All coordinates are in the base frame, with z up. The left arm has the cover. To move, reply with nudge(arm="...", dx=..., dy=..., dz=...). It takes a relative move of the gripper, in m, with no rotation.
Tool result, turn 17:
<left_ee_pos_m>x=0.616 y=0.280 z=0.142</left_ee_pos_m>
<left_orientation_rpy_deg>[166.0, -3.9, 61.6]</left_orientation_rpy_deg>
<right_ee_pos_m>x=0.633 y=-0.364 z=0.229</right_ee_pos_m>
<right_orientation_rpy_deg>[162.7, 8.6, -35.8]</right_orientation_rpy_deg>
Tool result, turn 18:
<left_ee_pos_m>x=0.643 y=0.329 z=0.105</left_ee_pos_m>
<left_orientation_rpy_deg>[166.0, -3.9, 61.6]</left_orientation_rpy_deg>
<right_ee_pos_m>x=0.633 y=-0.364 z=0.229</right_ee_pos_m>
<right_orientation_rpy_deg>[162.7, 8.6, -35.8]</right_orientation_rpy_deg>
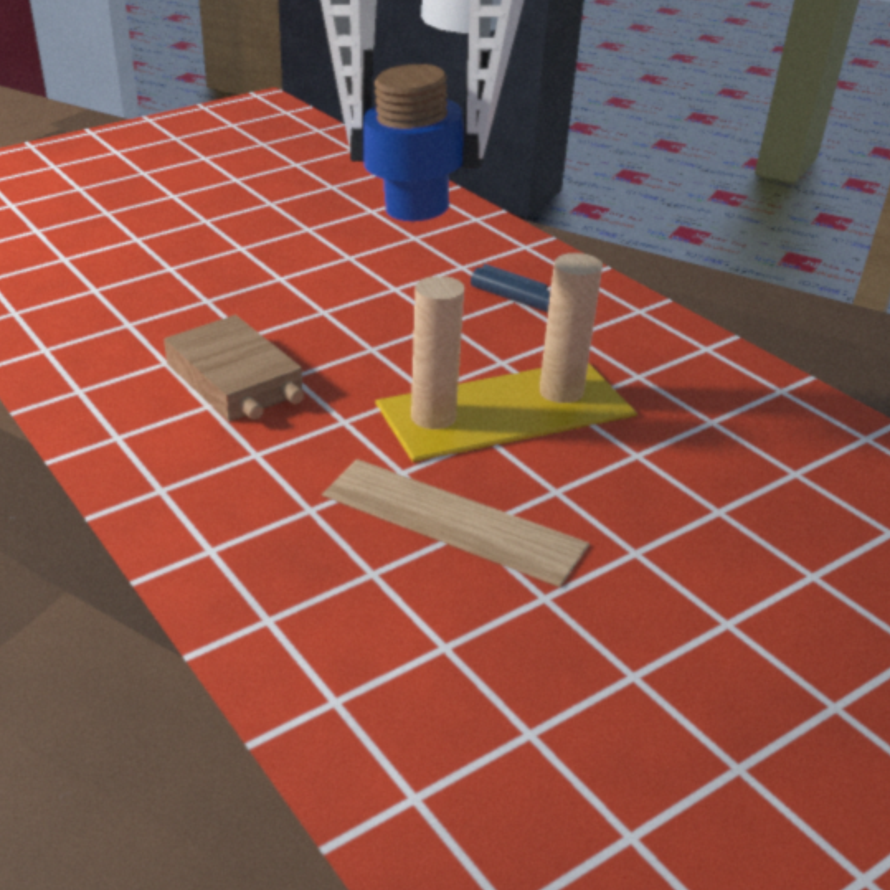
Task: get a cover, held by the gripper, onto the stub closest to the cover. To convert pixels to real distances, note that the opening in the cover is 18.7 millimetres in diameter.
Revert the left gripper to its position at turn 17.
nudge(arm="left", dx=-0.027, dy=-0.049, dz=0.037)
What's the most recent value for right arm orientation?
[162.7, 8.6, -35.8]
